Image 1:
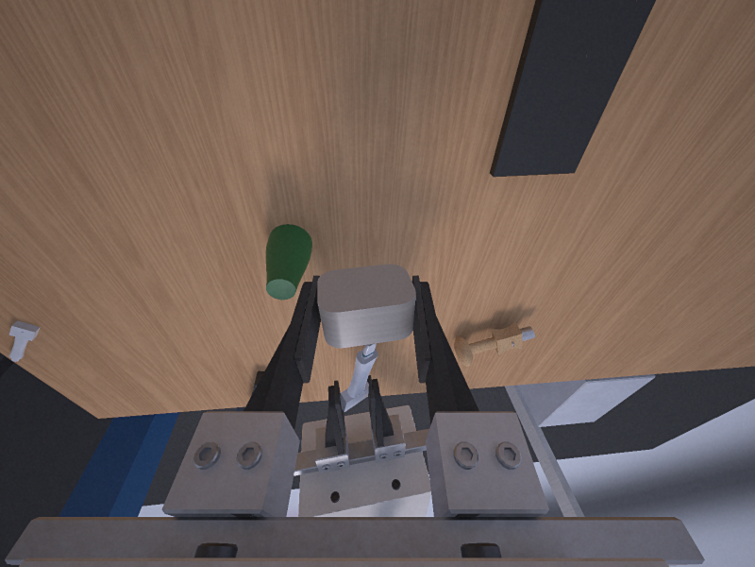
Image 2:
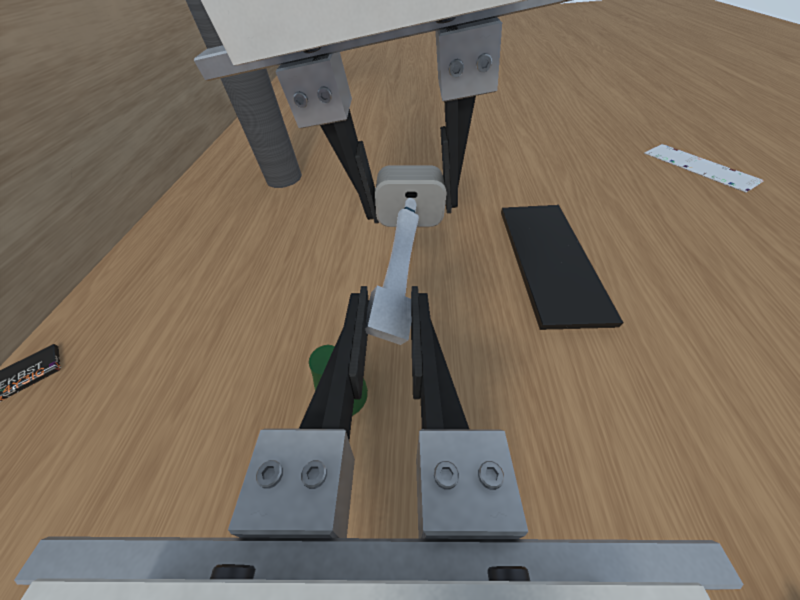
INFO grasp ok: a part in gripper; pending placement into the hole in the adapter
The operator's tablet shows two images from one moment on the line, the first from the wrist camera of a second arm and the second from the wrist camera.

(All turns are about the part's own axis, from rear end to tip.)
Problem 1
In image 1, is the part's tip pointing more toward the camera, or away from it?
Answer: Toward
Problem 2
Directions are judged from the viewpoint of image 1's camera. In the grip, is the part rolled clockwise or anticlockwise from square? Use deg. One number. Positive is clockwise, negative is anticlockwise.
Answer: -26
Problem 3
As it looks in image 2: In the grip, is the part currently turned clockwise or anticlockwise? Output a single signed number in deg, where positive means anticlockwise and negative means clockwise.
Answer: -26
